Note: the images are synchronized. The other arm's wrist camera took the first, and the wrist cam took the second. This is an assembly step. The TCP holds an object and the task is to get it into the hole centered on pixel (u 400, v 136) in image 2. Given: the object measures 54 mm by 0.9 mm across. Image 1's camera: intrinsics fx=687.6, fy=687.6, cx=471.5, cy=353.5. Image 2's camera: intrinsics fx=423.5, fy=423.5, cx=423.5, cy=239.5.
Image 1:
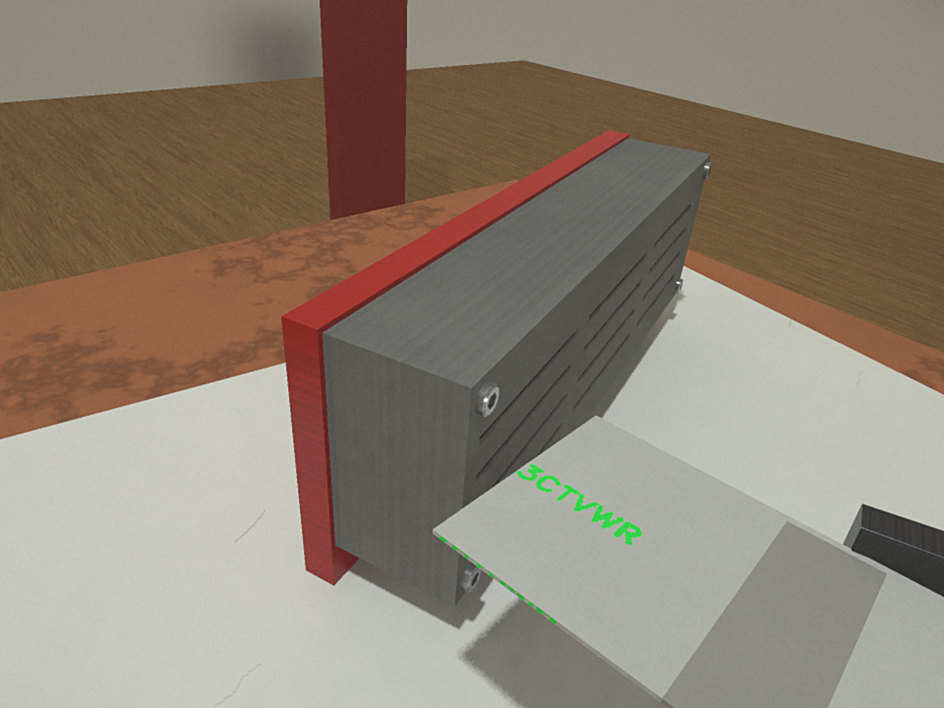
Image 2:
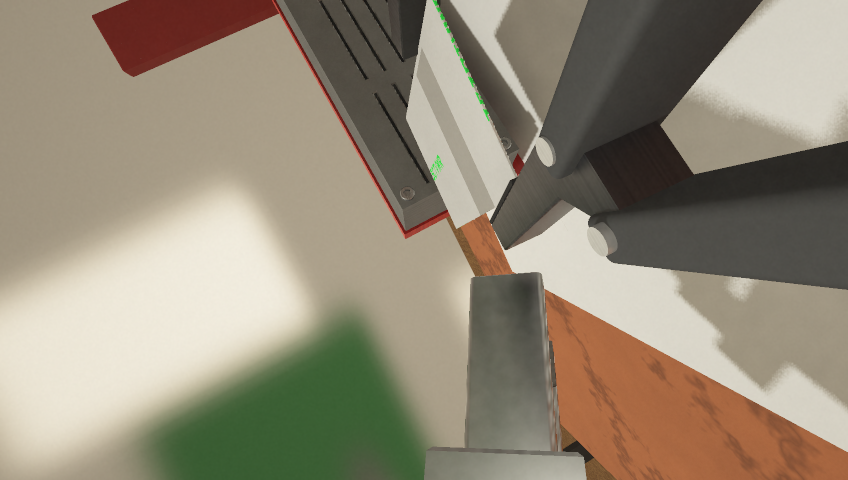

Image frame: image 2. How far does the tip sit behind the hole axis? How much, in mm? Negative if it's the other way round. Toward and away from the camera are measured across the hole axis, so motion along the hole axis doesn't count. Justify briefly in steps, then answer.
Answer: Image 2: tip at [431, 173], hole at [400, 136]
Image 1: tip at [524, 466], hole at [535, 379]
Let g be the gap along the axis, d the offset away from image 2's camera, and s the offset to the right in image 2
s ≈ 13.6 mm
In image 2 it looks -17.1 mm out along the axis: 0.48 g + 0.87 d - 0.06 s = -17.1
In image 1 it looks 3.7 mm out along the axis: 0.96 g + 0.29 d + 0.04 s = 3.7
Solving: g = 10.7 mm, d = -24.6 mm
So: -24.6

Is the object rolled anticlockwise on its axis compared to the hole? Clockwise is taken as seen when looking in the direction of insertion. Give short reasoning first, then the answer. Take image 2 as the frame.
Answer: Across its tip, its midline runs from [407, 120] to [455, 225]
Matched to the hole, that would run from [404, 122] to [459, 224]
So it's rolled about 4° clockwise
So: No

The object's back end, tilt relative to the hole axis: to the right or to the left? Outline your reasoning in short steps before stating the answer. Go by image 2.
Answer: Tip at [431, 173]
50 mm back along its center line: [451, 137]
If it were straight, that would be at [434, 110]
The difference has a component of 15.1 px to the right
At about 3.06 px/mm, that's 15.1 / 3.06 = 4.9 mm
Its back end leans asin(4.9 / 50) = 6° that way, so its tip points to the left
So: Right

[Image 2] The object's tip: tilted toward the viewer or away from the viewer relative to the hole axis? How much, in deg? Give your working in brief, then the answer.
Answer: Tip at [431, 173]
50 mm back along its center line: [451, 137]
If it were straight, that would be at [434, 110]
The difference has a component of 25.5 px toward the viewer
At about 2.75 px/mm, that's 25.5 / 2.75 = 9.3 mm
Its back end leans asin(9.3 / 50) = 11° that way, so its tip points away from the viewer
So: Away, 11°
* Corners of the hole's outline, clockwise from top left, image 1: [576, 331], [575, 336], [482, 440], [482, 435]
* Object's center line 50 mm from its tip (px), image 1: [765, 613]
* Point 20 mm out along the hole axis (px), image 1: [615, 407]
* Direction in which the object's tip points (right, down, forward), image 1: [-0.75, -0.39, 0.53]
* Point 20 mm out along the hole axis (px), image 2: [398, 113]
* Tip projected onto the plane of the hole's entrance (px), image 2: [431, 182]
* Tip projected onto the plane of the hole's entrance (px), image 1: [478, 447]
